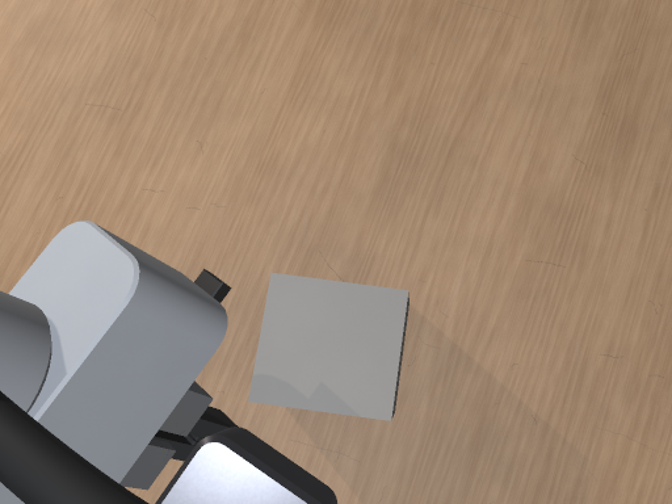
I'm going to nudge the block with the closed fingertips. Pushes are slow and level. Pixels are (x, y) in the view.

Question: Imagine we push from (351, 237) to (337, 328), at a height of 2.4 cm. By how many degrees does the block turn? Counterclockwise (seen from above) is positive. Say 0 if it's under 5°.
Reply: 0
